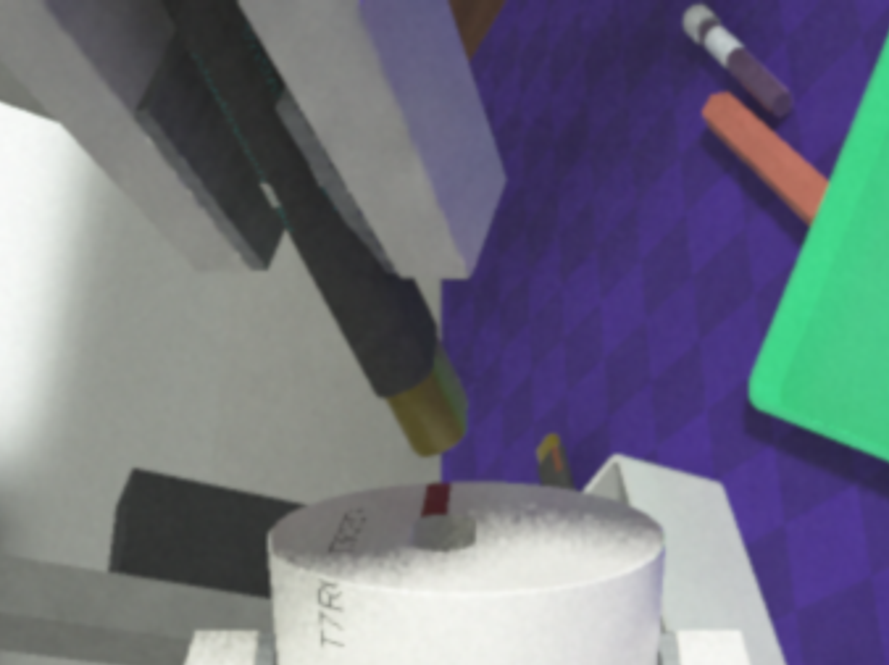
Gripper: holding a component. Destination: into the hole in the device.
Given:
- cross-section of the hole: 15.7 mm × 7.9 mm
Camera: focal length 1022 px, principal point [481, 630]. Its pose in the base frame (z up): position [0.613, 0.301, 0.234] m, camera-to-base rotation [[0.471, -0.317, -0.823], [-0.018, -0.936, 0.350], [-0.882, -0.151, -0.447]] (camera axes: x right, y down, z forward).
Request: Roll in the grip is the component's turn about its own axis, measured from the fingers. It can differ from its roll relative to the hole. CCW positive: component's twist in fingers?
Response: +25°
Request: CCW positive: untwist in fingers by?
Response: -25°
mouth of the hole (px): [443, 532]
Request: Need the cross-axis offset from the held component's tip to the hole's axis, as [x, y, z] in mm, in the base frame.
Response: [1.3, -1.4, 0.7]
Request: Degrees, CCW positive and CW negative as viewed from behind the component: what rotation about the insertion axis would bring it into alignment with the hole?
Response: 4°
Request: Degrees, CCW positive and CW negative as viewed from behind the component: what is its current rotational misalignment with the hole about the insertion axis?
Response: -4°
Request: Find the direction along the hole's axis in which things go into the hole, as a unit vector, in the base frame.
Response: [-0.60, -0.74, -0.31]
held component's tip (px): [442, 426]
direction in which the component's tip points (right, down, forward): [0.41, 0.73, 0.55]
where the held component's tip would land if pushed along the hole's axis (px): [443, 527]
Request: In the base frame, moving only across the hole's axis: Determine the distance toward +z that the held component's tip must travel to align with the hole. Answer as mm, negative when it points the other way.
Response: 0.7
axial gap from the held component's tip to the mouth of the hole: 12.3 mm
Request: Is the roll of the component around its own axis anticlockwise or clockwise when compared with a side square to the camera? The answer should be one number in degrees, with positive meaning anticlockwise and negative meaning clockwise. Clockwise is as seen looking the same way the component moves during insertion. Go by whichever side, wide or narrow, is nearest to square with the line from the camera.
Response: -14
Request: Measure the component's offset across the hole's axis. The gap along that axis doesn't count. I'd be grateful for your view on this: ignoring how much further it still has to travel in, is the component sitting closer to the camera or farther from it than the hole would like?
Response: farther
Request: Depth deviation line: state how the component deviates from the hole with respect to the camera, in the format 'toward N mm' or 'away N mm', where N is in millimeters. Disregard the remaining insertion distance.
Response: away 2.0 mm
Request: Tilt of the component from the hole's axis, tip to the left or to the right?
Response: right
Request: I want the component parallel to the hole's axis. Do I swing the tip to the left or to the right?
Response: left
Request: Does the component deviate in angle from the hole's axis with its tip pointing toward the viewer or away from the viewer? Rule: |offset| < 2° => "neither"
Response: away
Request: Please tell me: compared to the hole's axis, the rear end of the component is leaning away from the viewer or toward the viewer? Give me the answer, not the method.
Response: toward
